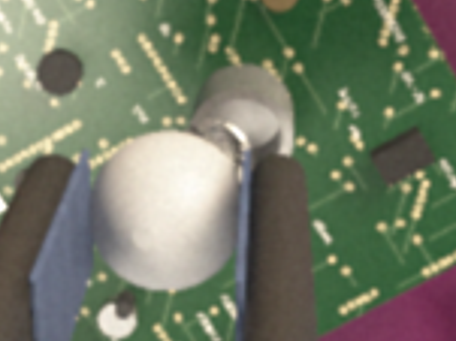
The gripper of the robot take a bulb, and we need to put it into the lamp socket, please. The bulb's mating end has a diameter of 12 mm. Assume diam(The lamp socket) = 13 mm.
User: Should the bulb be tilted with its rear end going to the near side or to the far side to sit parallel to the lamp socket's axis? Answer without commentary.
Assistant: Far side
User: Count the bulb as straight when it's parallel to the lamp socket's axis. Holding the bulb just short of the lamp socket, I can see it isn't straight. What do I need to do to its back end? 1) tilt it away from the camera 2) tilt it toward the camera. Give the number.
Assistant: 1
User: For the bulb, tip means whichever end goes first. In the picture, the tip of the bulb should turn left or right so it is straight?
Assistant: left
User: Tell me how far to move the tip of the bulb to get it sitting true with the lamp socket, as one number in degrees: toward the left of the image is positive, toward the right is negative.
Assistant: 12.1°
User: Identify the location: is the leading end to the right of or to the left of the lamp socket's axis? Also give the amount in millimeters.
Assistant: Left, 4 mm
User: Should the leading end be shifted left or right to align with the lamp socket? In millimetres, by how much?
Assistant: Right, 4 mm
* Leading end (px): [214, 155]
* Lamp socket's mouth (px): [241, 138]
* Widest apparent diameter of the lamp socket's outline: 82 px
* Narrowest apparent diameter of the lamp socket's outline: 77 px
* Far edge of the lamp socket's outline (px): [237, 176]
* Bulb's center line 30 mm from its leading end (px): [156, 222]
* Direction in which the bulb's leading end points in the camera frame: [0.20, -0.17, 0.96]
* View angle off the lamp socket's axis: 20.5 deg
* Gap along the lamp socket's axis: 8 mm
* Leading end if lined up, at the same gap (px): [239, 156]
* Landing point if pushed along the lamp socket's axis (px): [216, 138]
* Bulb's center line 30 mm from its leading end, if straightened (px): [204, 241]
